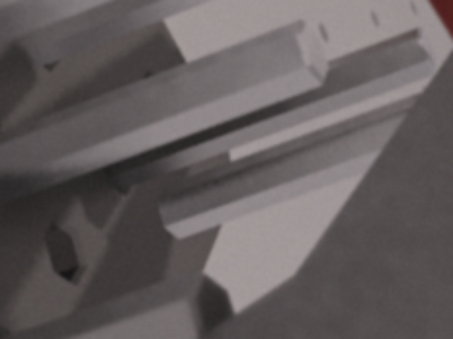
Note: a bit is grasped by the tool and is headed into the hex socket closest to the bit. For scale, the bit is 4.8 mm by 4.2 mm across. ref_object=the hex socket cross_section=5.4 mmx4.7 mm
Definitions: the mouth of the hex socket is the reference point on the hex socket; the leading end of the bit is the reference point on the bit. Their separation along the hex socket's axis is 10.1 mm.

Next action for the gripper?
It's lined up and straight, so push it straight in.
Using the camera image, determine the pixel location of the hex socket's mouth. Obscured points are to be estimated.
(66, 250)
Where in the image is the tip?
(168, 213)
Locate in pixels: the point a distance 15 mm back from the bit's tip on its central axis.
(325, 156)
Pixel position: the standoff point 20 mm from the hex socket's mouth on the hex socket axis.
(271, 176)
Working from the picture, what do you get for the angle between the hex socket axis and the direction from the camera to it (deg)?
60
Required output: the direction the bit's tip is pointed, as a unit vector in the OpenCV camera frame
[-0.93, 0.34, 0.15]
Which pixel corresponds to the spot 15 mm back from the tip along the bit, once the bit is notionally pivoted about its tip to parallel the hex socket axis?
(325, 156)
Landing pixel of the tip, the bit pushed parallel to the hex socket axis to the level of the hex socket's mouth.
(66, 250)
